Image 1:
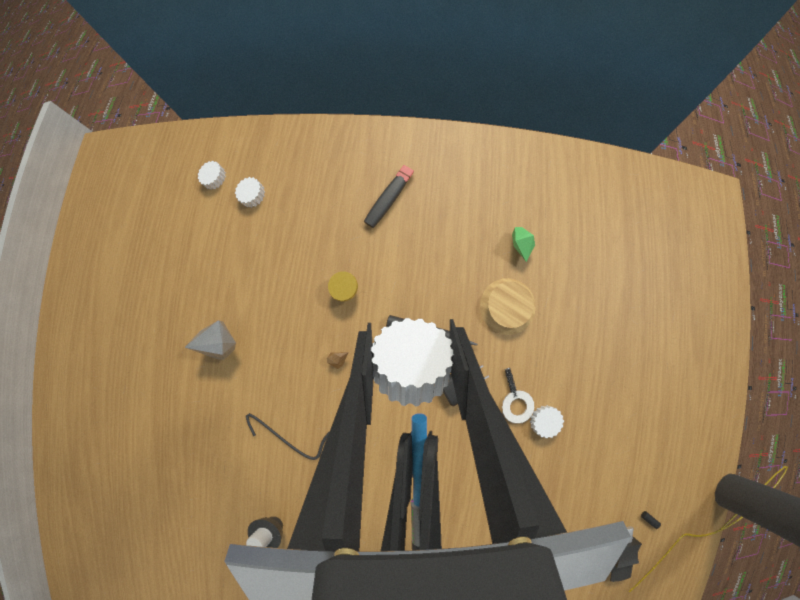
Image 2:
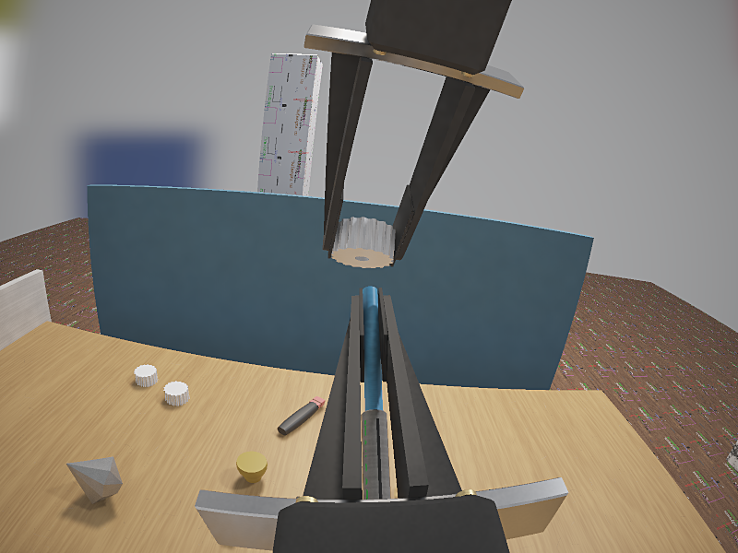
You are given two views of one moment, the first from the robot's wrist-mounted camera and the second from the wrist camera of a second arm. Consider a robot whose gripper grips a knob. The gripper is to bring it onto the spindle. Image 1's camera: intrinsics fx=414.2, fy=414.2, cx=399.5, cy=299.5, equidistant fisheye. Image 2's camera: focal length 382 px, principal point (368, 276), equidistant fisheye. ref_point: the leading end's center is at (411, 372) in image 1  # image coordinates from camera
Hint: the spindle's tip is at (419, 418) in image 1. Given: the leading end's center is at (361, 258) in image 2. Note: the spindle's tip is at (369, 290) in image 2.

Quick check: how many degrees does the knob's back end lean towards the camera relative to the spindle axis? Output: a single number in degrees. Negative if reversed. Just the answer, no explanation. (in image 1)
25.7
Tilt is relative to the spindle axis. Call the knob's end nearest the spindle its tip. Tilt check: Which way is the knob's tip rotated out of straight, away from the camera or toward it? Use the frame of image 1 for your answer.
The tip is rotated 25.7° away from the camera.
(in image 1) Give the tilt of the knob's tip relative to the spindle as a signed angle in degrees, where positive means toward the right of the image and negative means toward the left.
-2.5°
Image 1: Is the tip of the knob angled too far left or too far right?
Too far left
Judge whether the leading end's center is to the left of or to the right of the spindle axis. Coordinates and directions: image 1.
Left
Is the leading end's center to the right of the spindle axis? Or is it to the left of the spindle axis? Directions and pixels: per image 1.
Left
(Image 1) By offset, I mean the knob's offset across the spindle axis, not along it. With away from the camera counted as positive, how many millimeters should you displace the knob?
-3.2 mm
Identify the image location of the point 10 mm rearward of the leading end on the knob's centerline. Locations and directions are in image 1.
(412, 360)
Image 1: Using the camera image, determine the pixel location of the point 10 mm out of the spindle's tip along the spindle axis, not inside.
(419, 401)
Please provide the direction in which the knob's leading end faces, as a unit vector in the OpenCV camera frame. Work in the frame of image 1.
[0.00, 0.65, 0.76]
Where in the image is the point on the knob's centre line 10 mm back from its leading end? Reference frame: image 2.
(363, 241)
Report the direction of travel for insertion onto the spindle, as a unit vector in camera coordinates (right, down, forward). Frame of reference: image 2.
[0.03, 0.76, -0.65]
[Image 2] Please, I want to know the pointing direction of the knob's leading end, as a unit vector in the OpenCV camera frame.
[-0.10, 0.96, -0.27]
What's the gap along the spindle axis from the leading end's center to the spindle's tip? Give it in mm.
24.3 mm
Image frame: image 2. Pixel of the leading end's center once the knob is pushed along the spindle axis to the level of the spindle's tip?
(362, 294)
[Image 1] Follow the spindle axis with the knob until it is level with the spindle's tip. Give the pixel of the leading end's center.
(412, 414)
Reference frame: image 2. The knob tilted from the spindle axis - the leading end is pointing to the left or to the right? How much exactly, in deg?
7.1 degrees left
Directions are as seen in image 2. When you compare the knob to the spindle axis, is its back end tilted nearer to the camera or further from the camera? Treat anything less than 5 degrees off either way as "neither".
Nearer
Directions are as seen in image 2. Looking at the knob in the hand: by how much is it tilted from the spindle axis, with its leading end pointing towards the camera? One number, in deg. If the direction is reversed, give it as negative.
-24.9
